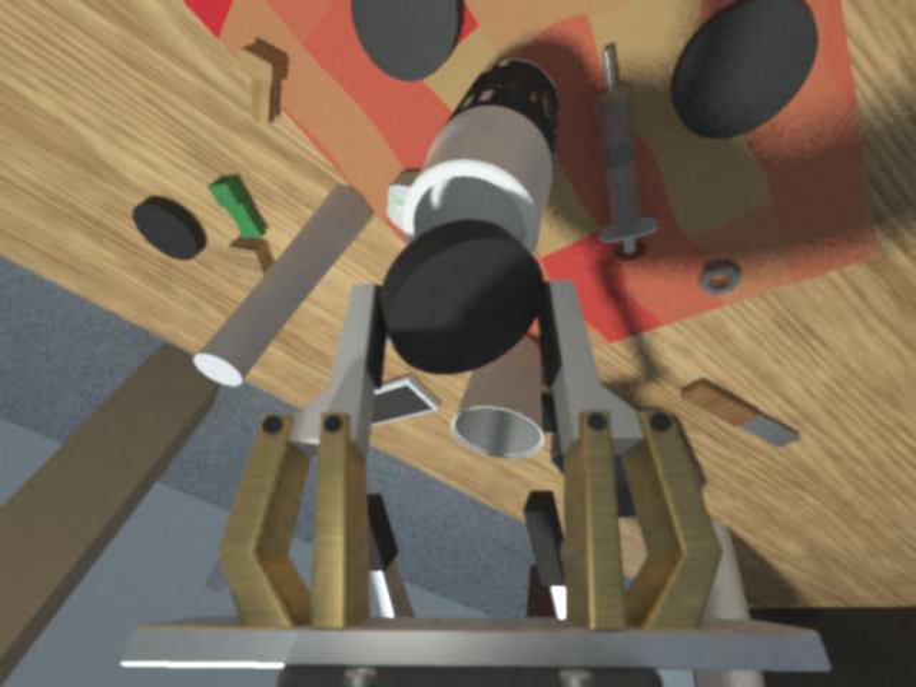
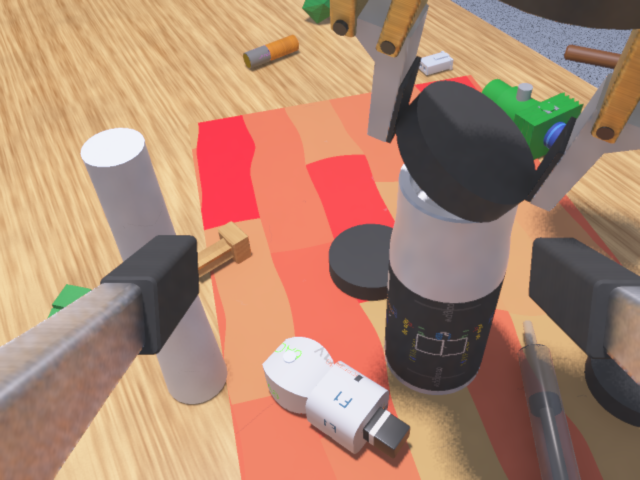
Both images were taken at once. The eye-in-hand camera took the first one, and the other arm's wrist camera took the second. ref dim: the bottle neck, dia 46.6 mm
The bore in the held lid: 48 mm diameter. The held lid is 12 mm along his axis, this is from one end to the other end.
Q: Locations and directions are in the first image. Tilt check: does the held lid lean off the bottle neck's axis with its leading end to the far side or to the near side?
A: far side

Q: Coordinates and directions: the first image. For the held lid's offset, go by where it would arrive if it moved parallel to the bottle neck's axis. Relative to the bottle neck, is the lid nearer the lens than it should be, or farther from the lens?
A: Farther

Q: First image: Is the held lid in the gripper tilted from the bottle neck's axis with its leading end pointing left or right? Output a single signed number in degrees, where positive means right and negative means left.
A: -30

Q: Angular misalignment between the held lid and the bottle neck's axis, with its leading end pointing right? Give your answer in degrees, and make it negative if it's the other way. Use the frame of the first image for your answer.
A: -30

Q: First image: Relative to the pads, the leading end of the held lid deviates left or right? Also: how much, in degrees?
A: left, 21°
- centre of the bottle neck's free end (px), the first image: (468, 233)
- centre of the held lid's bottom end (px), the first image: (456, 293)
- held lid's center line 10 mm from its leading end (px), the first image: (467, 311)
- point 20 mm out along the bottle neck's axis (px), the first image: (455, 268)
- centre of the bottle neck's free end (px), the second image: (459, 179)
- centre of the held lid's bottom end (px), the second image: (455, 160)
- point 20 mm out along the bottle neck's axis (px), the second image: (466, 136)
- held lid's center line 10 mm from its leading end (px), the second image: (474, 143)
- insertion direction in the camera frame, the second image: [0.05, 0.69, 0.72]
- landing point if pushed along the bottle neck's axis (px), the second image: (450, 197)
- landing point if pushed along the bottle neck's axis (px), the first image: (466, 262)

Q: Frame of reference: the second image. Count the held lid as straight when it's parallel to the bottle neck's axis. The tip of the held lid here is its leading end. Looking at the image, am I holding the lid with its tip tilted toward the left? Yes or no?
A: Yes

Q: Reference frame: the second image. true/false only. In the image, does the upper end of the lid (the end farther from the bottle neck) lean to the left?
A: false
